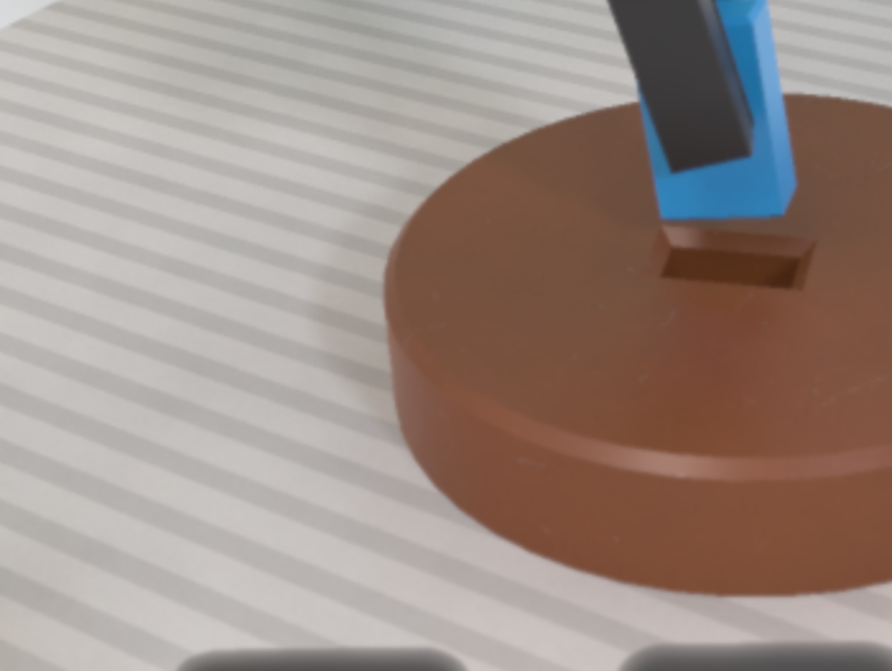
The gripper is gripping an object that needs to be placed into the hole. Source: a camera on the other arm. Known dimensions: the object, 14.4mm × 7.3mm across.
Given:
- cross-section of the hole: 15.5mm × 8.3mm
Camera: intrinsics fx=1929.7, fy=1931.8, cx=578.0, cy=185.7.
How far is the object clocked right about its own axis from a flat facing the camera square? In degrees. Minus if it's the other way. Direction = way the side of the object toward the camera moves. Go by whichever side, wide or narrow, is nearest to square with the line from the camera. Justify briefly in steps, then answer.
Across its tip, its midline runs from (675, 208) to (785, 205)
Square to the camera, that would run from (674, 216) to (785, 197)
So it's rolled about 17° left
Final answer: -17
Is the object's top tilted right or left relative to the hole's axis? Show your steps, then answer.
Tip at (729, 207)
10 mm back along its center line: (716, 128)
If it were straight, that would be at (729, 129)
The difference has a component of 12.7 px left
At about 8.86 px/mm, that's 12.7 / 8.86 = 1.4 mm
Its top leans asin(1.4 / 10) = 8° that way, so its tip points right
Final answer: Left
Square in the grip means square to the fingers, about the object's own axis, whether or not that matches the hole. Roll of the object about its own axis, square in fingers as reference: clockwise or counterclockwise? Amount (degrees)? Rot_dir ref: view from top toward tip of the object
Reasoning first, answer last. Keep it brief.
Across its tip, its midline runs from (675, 208) to (785, 205)
Square in the fingers, that would run from (674, 212) to (786, 201)
So it's rolled about 9° clockwise
Final answer: Clockwise, 9°
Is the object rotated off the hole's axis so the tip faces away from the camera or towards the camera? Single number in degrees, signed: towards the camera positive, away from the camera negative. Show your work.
If it were straight, the object would be seen about 61° from end-on
It's seen about 64° from end-on
Its top leans 64 - 61 = 3° away from the camera, so its tip points towards the camera
Final answer: 3
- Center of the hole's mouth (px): (729, 257)
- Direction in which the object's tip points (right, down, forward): [0.18, 0.89, 0.41]
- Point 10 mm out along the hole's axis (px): (729, 182)
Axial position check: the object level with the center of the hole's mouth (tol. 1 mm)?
No
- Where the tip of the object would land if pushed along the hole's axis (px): (730, 255)
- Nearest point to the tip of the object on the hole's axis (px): (729, 208)
